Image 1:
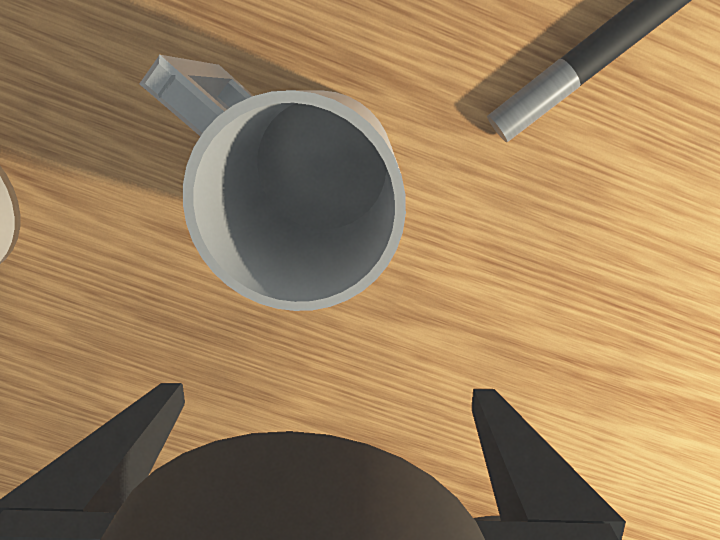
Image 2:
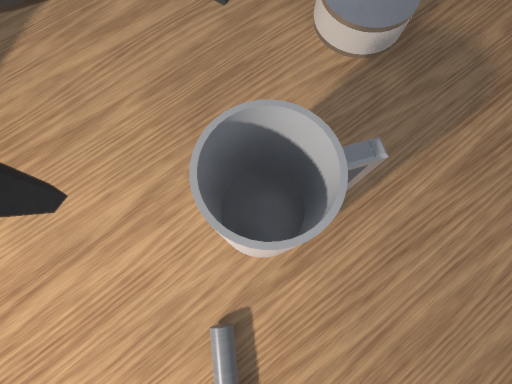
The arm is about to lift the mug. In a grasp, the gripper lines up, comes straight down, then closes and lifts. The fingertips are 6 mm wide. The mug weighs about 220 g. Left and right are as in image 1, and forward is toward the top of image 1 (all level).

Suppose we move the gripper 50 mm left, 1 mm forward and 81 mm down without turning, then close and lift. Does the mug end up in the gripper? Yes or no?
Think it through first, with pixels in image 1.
Open fingertips: (133, 274) and (310, 277)
Their height above the table: 73 mm
Way in: a finger hits the mug at (311, 300).
Answer: No

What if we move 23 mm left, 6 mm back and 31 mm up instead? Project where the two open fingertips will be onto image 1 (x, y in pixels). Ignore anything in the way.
(18, 506) and (383, 514)

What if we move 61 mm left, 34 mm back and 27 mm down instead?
(40, 433) and (258, 437)
